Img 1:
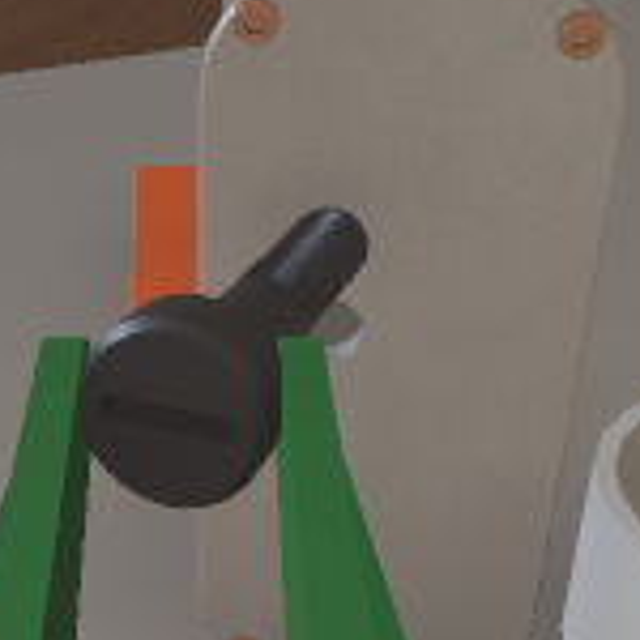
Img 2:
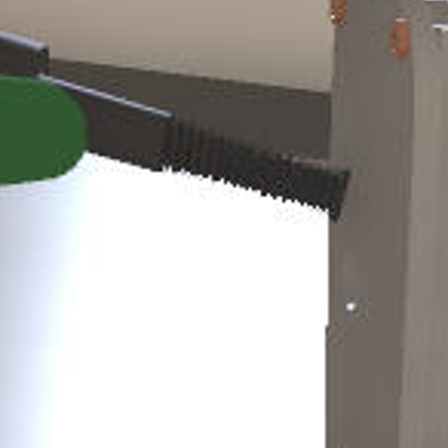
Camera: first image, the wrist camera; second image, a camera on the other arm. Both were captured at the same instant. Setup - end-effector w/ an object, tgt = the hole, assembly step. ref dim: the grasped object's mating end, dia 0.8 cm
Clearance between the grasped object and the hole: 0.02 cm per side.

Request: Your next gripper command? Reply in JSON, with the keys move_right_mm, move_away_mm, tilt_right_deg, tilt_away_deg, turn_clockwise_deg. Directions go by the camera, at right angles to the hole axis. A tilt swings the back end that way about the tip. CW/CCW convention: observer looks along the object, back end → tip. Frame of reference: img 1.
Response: {"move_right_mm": -0.2, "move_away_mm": 11.6, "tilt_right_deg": 14, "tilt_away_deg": 13, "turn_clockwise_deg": 0}
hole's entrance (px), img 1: (323, 329)
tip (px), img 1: (332, 243)
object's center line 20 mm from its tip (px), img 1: (273, 305)
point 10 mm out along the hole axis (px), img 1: (318, 385)
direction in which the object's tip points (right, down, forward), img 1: [0.34, -0.31, 0.89]
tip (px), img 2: (343, 196)
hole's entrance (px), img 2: (349, 278)
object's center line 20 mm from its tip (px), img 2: (192, 151)
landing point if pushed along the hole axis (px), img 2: (353, 196)
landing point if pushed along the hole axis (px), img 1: (332, 236)
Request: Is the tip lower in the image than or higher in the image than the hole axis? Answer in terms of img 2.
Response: higher
